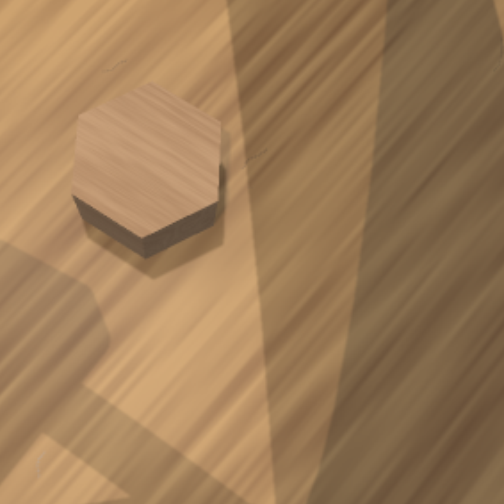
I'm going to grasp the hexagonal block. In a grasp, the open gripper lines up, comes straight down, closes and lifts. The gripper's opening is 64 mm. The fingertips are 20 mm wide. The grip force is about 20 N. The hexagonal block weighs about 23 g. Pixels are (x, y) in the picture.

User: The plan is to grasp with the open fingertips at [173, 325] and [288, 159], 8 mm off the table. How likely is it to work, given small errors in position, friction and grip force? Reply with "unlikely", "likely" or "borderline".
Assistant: unlikely
